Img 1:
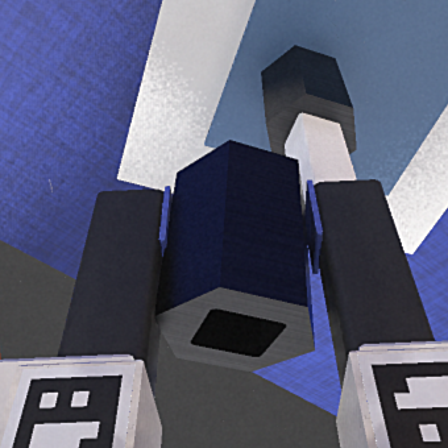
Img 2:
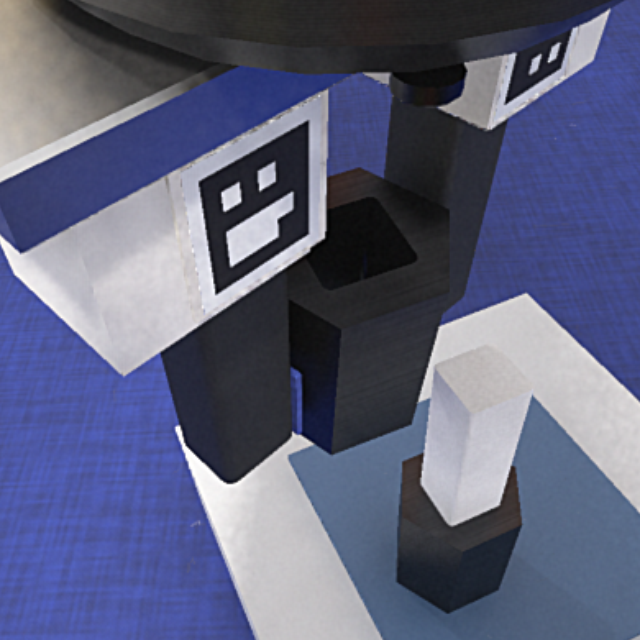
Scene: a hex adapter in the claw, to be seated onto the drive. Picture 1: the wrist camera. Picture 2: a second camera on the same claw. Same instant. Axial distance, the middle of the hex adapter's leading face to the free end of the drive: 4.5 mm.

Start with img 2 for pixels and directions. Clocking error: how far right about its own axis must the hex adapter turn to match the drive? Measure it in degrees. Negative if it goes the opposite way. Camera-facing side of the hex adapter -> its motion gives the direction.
1
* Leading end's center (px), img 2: (339,381)
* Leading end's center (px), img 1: (242,189)
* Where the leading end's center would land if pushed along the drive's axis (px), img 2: (340,398)
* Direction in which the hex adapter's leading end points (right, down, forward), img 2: [0.03, 0.54, 0.84]
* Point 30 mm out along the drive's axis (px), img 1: (354,332)
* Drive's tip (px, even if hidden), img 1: (331,225)
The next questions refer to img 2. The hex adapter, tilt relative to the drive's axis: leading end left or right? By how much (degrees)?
Left, 5°
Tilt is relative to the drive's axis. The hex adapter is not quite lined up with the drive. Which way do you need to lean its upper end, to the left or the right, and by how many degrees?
To the left, 5°
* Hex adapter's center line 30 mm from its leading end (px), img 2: (349,258)
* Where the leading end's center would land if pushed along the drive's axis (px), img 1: (242,176)
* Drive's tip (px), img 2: (483,376)
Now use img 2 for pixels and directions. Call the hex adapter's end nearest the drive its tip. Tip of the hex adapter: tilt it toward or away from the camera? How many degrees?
Toward, 7°
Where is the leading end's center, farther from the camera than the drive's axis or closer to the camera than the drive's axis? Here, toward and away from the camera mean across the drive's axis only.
Closer
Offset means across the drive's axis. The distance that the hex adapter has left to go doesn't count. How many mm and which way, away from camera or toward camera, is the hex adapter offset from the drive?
7.6 mm toward the camera.
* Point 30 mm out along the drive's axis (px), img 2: (511,237)
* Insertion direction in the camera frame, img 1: [-0.01, -0.60, 0.80]
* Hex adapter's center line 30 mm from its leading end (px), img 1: (237,317)
